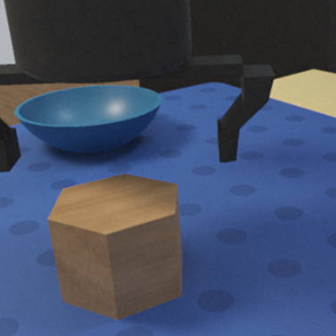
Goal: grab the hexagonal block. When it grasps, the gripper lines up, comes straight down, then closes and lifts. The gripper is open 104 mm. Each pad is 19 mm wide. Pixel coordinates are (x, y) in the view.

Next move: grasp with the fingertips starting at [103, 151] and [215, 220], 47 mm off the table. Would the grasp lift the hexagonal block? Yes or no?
No
